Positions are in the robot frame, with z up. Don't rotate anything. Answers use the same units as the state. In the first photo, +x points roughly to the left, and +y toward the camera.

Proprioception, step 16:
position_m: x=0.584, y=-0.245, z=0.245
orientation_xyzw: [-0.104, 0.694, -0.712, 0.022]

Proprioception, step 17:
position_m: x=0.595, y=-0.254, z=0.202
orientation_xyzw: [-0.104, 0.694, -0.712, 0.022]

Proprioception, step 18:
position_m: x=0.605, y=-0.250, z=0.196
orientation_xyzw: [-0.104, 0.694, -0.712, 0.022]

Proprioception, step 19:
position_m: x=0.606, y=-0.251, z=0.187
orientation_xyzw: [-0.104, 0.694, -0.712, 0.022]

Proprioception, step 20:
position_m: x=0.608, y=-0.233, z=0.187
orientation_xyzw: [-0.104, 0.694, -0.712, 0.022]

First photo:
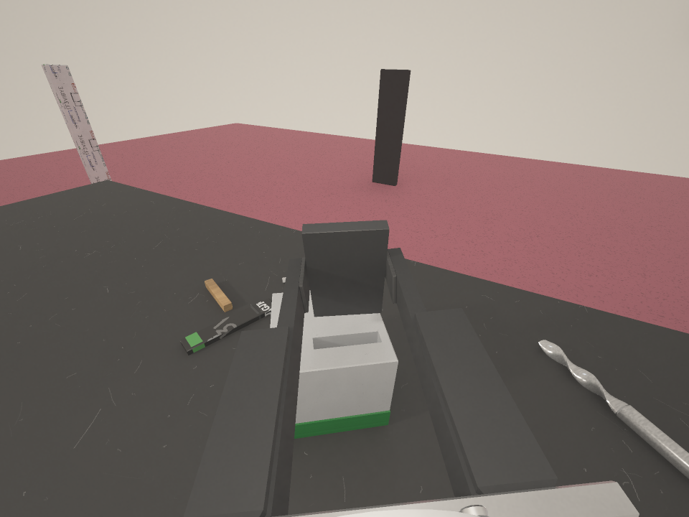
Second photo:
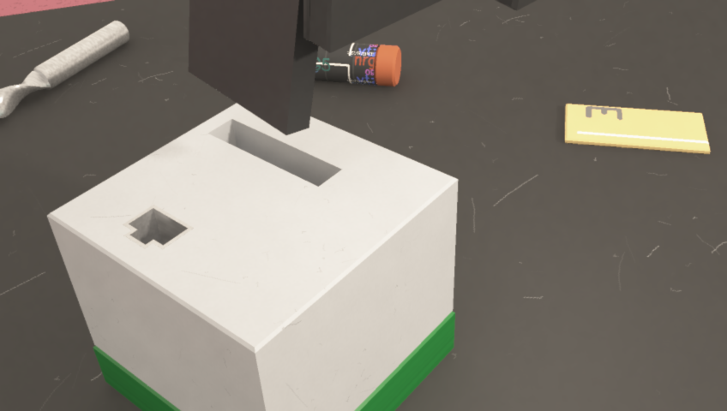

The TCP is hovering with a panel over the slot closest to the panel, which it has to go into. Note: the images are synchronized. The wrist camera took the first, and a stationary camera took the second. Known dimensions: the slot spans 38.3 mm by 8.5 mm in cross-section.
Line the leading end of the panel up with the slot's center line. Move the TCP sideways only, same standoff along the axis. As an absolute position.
x=0.607, y=-0.228, z=0.187
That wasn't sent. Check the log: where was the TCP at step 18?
x=0.605, y=-0.250, z=0.196
